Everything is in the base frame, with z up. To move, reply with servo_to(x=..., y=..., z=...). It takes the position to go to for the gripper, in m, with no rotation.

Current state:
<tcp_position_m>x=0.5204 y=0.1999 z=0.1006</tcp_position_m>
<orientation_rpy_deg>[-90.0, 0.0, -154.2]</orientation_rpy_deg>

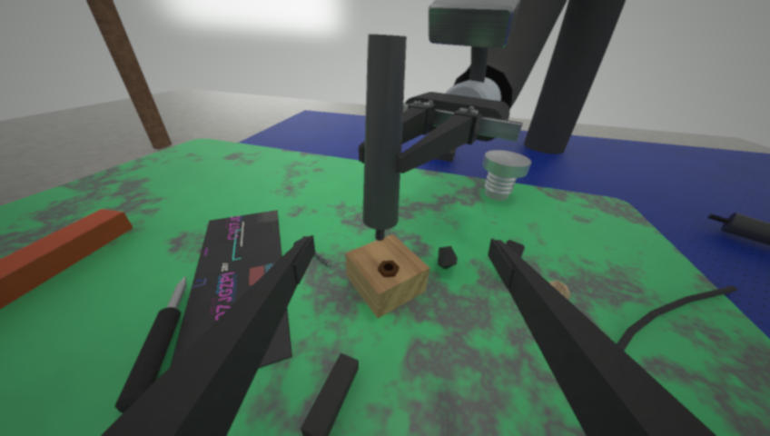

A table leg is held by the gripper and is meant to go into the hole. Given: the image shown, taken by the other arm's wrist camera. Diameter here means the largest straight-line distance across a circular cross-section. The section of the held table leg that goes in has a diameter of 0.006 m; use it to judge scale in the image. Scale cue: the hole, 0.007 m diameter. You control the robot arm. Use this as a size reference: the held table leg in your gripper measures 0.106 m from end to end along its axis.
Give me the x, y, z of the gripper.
x=0.5204 y=0.1999 z=0.1006

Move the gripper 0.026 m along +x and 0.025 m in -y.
servo_to(x=0.5464, y=0.1749, z=0.1006)

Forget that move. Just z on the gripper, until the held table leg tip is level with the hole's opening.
servo_to(x=0.5204, y=0.1999, z=0.0799)
